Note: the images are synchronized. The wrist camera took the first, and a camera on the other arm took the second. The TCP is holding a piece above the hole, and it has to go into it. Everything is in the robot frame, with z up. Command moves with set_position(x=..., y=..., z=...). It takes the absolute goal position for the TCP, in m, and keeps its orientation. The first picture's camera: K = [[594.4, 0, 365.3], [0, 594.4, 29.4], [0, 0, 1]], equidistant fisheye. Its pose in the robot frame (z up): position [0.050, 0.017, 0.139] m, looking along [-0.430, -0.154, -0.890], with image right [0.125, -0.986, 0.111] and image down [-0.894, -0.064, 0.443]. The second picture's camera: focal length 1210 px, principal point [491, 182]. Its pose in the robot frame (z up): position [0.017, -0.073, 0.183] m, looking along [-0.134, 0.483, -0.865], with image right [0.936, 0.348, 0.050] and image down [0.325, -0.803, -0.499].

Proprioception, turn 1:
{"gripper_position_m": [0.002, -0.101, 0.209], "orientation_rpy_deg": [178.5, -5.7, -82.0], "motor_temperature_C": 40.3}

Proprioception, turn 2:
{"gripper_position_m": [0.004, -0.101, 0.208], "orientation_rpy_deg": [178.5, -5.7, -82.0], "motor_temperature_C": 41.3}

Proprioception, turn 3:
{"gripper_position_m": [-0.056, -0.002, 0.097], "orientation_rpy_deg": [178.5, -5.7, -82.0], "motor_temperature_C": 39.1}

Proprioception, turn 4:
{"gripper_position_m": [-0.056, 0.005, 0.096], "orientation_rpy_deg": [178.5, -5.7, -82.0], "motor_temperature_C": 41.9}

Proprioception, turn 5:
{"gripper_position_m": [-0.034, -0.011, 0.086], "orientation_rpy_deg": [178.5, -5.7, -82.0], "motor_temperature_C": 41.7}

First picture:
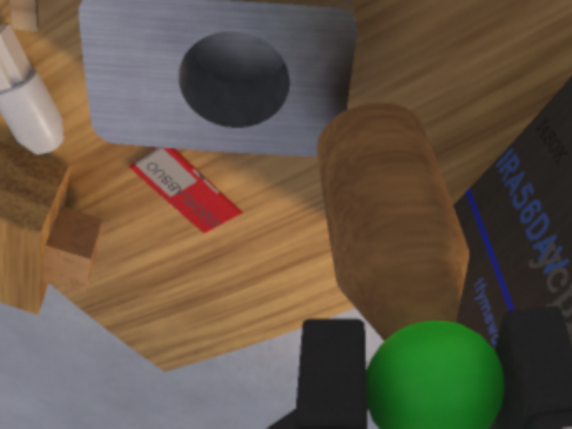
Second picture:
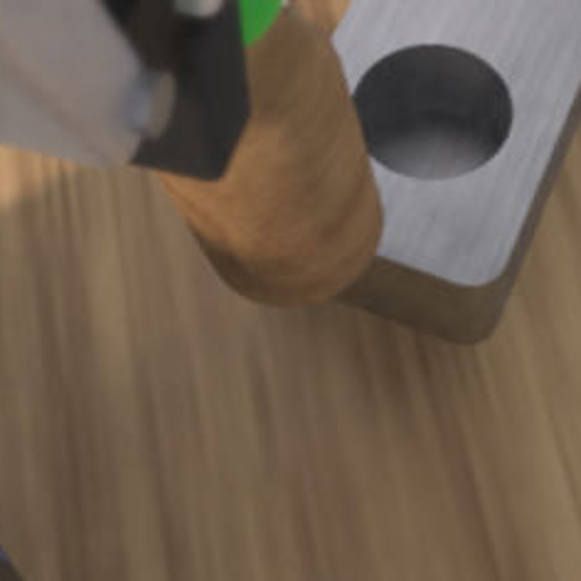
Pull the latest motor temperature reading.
41.7 C
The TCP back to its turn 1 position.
set_position(x=0.002, y=-0.101, z=0.209)
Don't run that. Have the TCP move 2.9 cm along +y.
set_position(x=-0.034, y=0.018, z=0.086)
